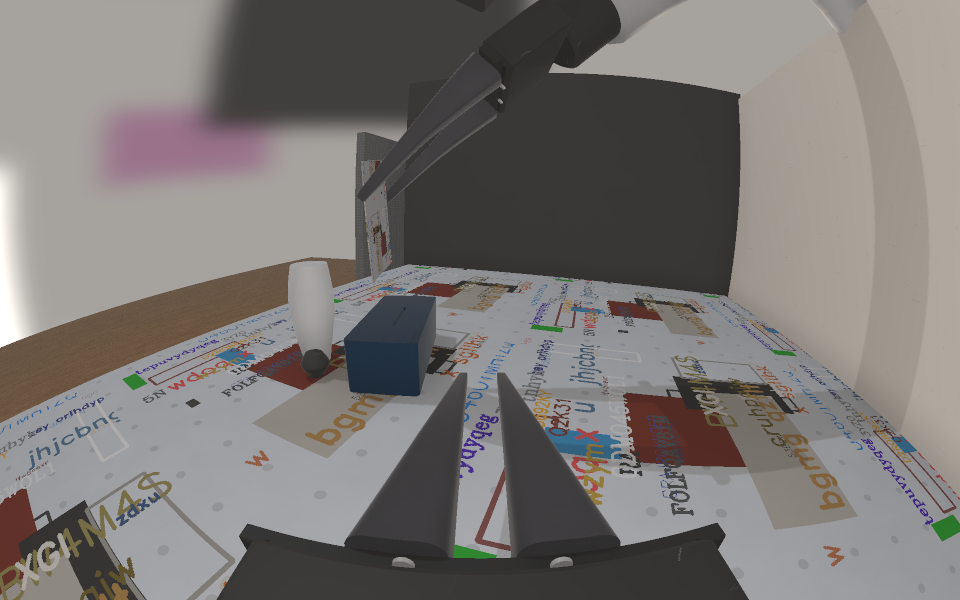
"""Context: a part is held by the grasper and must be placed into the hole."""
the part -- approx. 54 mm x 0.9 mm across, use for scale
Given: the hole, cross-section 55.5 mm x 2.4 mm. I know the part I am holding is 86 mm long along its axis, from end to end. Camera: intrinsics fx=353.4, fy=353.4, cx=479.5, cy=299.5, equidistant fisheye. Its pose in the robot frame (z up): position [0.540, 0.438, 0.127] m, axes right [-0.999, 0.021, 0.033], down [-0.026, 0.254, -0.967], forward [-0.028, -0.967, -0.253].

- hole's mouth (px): (399, 315)
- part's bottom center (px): (383, 271)
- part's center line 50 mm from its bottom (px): (377, 208)
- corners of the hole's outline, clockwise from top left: (404, 307), (406, 307), (394, 325), (392, 325)
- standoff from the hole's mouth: 47.8 mm
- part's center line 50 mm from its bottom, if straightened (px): (382, 207)
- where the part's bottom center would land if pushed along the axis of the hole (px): (385, 329)
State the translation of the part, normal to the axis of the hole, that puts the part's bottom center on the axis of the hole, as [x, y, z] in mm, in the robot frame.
[-4.7, -38.0, 0.0]
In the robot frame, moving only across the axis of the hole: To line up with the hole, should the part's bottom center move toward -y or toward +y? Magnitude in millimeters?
Unclear from this view: somewhere between 40.0 mm -y and 29.0 mm -y. A closer look or another angle would help.
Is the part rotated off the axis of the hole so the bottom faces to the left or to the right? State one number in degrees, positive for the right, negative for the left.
+4.7
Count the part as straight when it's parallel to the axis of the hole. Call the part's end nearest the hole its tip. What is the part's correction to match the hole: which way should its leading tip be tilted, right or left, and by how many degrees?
Left, 4.7 degrees
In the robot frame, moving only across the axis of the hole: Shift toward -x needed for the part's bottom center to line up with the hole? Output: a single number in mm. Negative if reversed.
+4.7
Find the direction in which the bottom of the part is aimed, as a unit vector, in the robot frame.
[-0.06, -0.12, -0.99]
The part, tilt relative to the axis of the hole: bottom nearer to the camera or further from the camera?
further
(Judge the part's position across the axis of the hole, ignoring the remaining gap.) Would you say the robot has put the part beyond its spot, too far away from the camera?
No
